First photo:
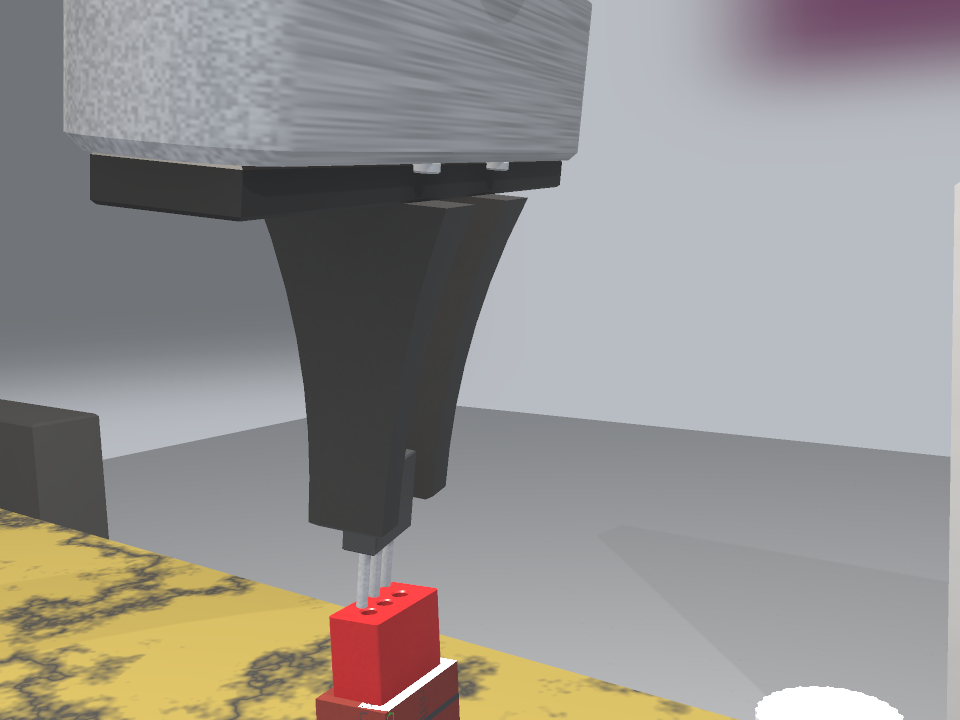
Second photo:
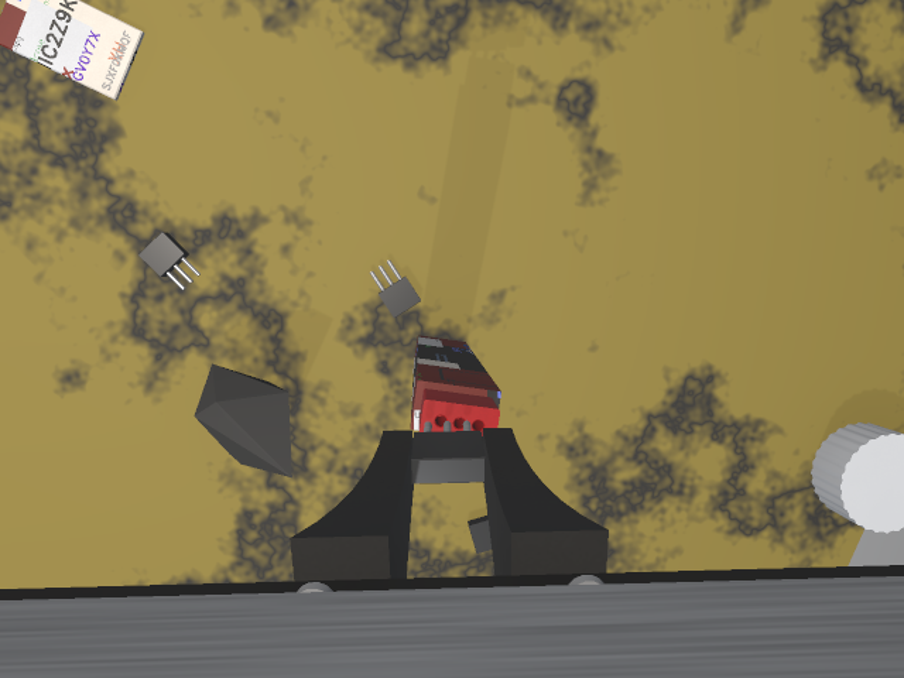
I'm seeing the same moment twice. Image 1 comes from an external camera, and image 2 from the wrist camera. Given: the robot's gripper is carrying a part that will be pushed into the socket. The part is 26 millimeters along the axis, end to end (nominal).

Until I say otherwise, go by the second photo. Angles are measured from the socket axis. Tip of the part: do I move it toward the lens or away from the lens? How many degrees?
Away from the lens, 7°
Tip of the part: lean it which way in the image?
Left
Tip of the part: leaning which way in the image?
Right
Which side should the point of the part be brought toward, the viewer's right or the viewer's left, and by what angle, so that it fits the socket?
The viewer's left, 4°
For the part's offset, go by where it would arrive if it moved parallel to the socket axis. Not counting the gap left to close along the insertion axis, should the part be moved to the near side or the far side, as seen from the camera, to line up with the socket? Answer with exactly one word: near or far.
far
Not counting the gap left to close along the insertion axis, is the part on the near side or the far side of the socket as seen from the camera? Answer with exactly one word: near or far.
near
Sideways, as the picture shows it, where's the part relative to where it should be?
Too far left
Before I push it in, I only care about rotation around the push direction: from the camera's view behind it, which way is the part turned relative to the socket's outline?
Counterclockwise
